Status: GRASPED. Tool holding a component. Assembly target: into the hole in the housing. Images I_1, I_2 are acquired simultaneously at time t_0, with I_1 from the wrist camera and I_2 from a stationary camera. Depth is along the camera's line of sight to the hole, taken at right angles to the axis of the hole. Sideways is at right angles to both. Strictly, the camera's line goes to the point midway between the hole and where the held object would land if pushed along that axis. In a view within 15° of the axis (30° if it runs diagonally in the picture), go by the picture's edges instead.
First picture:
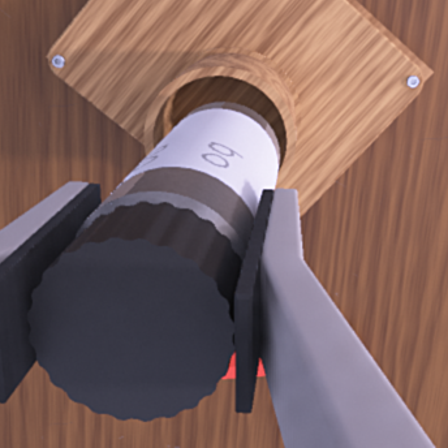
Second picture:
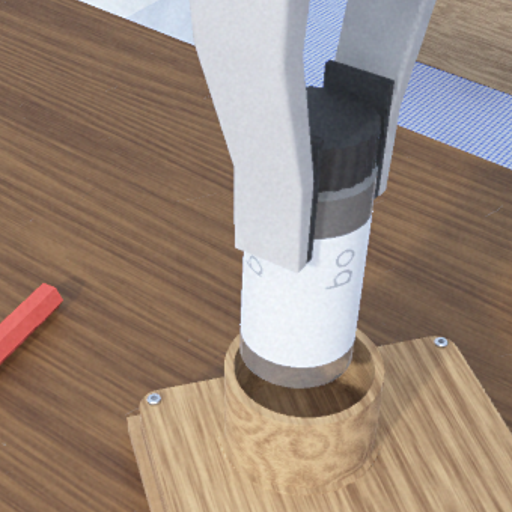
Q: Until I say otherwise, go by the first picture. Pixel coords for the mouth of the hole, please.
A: [220, 141]
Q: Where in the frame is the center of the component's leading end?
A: [226, 152]
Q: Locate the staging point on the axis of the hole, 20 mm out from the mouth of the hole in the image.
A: [209, 164]
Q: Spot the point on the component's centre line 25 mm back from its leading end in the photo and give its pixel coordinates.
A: [208, 186]
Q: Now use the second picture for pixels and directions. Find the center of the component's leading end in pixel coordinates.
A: [295, 354]
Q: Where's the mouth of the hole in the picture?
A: [304, 365]
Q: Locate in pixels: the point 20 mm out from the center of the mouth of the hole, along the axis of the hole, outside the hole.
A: [307, 316]
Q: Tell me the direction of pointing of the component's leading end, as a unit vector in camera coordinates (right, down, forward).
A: [-0.03, 0.75, 0.66]
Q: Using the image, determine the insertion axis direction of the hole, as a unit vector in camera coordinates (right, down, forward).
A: [0.00, 0.73, 0.69]
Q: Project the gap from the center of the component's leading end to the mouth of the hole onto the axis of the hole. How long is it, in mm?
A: 6.1 mm
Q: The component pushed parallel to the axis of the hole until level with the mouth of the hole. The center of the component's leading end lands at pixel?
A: [294, 368]
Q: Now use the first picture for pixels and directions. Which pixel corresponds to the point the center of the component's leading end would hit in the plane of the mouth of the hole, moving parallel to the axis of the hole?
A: [228, 146]
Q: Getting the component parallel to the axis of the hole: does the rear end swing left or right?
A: right
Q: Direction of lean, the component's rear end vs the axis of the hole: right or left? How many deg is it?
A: 2° left
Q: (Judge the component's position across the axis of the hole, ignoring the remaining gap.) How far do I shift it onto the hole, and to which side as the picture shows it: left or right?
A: 3.1 mm to the left
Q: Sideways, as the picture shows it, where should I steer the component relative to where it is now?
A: Further left
